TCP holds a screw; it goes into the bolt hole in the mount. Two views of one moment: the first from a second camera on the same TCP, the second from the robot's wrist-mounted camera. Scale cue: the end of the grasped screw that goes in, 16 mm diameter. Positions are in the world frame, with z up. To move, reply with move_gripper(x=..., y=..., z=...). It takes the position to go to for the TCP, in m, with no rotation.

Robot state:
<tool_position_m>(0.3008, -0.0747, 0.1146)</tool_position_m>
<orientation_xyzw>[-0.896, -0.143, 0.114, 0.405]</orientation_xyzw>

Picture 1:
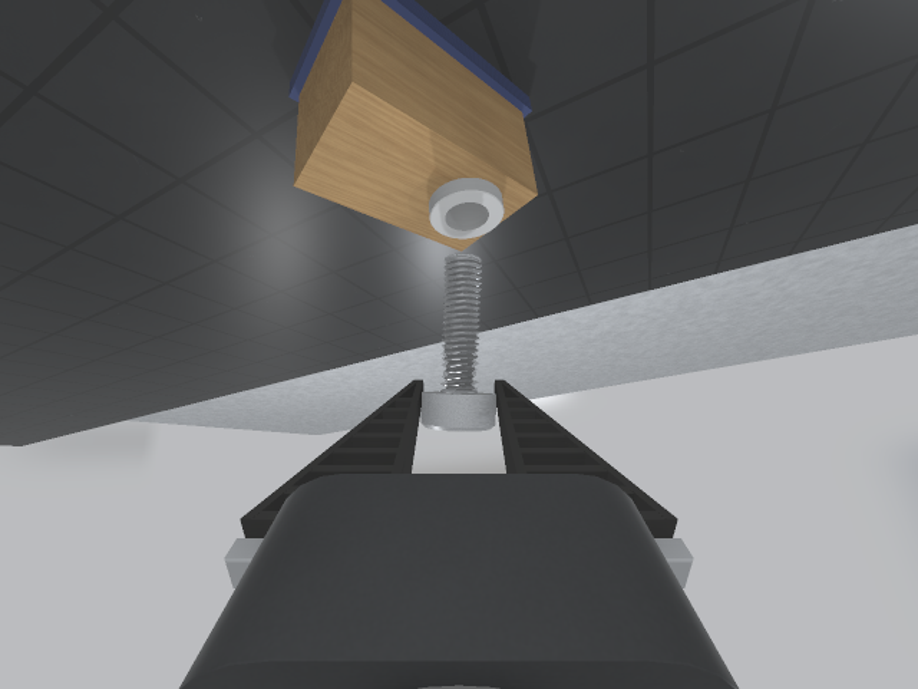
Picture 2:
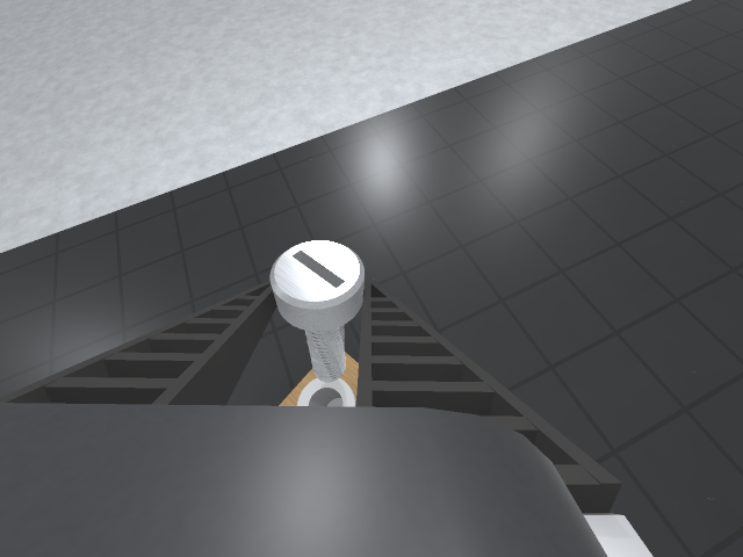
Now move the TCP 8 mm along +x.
move_gripper(x=0.3088, y=-0.0747, z=0.1146)
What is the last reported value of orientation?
[-0.896, -0.143, 0.114, 0.405]
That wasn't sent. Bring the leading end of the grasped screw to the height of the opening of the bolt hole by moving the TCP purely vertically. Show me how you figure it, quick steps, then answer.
Now at (0.3008, -0.0747, 0.1146)
Move by (0.0000, 0.0000, -0.0079)
x: 0.3008 + 0.0000 = 0.3008
y: -0.0747 + 0.0000 = -0.0747
z: 0.1146 - 0.0079 = 0.1067
Answer: move_gripper(x=0.3008, y=-0.0747, z=0.1067)
